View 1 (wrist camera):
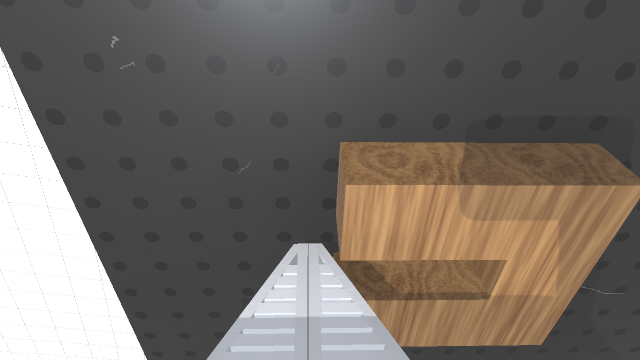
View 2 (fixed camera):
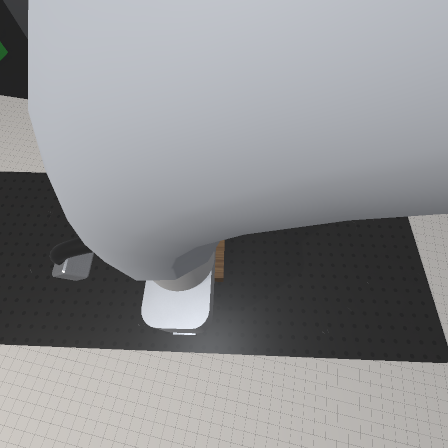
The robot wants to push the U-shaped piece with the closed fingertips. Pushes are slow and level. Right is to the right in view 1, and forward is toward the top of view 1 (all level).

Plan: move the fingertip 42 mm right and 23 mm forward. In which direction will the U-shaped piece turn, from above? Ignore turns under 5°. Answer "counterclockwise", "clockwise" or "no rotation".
clockwise
